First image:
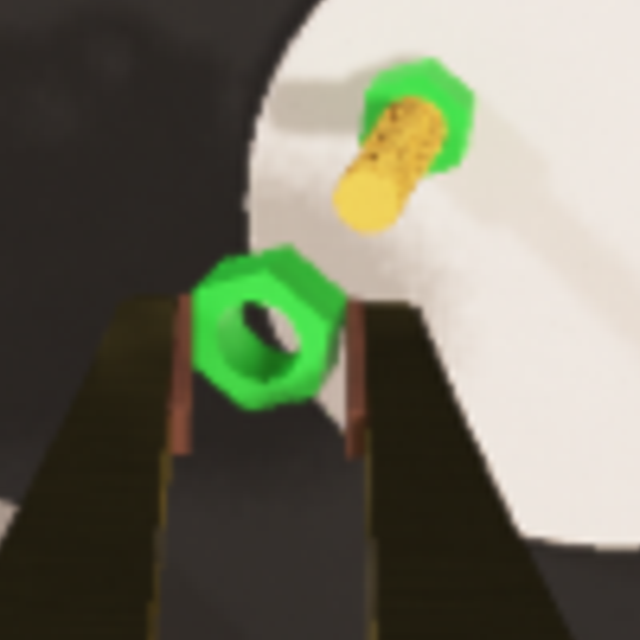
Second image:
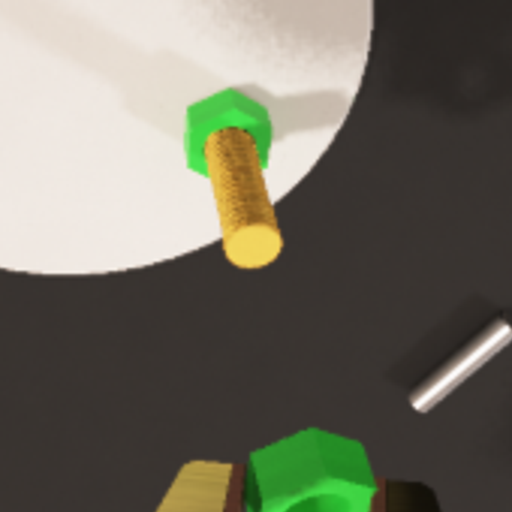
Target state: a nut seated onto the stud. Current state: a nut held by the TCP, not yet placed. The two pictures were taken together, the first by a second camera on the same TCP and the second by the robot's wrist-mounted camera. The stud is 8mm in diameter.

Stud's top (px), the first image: (366, 202)
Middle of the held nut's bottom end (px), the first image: (280, 311)
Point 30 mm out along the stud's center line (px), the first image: (293, 319)
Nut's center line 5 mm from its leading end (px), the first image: (263, 334)
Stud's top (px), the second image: (253, 247)
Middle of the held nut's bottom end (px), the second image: (301, 466)
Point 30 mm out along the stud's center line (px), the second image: (294, 417)
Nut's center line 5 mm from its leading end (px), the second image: (311, 502)
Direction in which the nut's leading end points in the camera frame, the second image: [-0.22, -0.75, 0.62]
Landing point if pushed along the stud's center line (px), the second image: (253, 264)
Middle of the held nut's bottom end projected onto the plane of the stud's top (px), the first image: (367, 177)
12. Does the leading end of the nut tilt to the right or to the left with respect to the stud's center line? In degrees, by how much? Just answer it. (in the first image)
2° right
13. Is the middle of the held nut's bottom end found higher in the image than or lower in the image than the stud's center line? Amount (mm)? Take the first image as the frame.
3 mm higher
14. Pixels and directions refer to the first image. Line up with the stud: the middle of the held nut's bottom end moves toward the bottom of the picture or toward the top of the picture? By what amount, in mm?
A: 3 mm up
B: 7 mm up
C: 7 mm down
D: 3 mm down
D
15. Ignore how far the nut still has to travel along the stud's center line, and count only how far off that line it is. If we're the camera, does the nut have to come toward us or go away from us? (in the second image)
toward us
